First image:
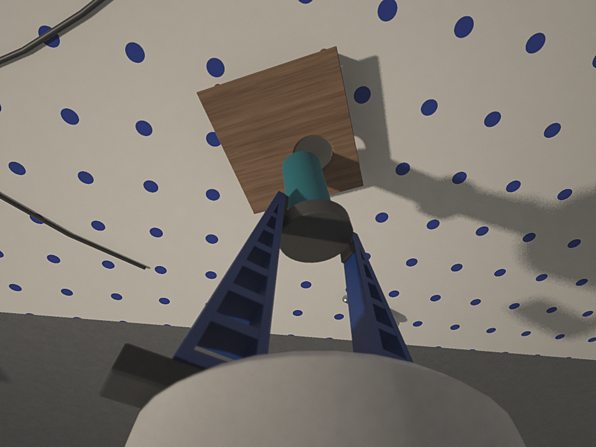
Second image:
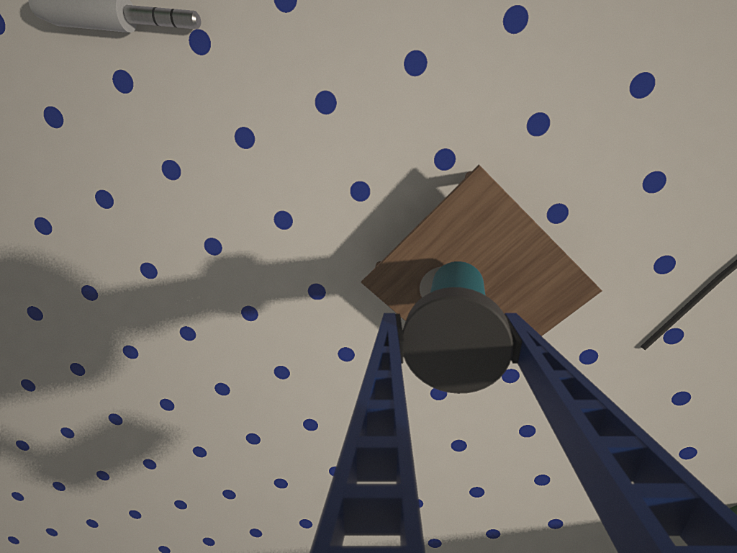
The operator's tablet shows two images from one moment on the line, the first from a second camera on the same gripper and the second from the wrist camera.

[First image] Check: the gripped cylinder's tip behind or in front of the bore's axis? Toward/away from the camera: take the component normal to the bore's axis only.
Behind

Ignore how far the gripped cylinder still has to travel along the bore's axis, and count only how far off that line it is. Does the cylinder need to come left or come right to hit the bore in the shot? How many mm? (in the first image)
Right, 7.7 mm

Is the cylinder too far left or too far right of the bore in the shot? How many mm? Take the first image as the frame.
Left, 7.7 mm

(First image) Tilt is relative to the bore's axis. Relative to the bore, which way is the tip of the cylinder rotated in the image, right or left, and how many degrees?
Left, 4 degrees

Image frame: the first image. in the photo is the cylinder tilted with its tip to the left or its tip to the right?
left

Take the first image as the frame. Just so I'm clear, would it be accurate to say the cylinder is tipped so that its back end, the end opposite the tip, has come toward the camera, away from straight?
No

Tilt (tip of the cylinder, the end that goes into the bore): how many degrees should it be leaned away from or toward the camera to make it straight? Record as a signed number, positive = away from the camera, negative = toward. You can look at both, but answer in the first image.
7°

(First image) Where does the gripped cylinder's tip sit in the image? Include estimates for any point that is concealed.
(301, 166)

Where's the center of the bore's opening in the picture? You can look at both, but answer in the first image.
(313, 155)

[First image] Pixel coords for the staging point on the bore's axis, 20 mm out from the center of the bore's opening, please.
(316, 172)

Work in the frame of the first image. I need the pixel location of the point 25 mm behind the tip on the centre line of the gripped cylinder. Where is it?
(307, 195)

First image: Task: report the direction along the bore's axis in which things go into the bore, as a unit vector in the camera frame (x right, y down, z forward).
[-0.03, -0.62, 0.78]

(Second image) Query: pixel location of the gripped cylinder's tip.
(457, 284)

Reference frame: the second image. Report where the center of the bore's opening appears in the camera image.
(443, 289)

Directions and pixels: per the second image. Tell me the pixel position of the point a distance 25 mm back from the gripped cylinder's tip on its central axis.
(456, 307)

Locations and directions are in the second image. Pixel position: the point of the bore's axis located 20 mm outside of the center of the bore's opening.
(447, 310)

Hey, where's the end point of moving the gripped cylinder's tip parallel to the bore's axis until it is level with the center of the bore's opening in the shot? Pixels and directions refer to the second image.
(455, 276)

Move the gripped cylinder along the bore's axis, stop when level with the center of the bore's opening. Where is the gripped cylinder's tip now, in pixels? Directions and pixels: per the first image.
(300, 159)

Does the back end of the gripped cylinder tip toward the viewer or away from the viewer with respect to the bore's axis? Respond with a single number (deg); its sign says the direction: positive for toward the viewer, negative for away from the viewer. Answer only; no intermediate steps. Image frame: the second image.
+5

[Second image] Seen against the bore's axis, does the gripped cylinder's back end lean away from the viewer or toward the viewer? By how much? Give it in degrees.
5° toward

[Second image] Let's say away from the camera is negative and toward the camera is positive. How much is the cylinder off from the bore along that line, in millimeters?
+4.7 mm

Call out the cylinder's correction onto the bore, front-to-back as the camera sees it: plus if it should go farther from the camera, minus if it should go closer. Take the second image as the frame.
+4.7 mm

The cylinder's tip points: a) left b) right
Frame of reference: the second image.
b

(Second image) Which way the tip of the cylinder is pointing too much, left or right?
It points too much to the right.
